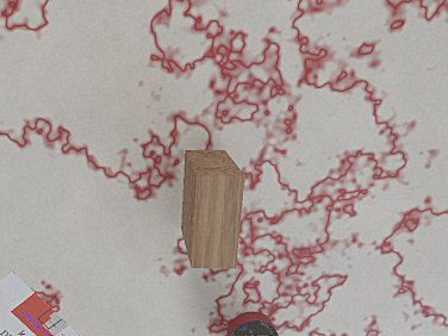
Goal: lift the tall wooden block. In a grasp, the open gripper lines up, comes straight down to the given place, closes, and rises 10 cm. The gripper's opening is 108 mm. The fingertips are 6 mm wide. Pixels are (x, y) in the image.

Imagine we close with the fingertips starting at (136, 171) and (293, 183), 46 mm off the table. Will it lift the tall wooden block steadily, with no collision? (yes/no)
yes
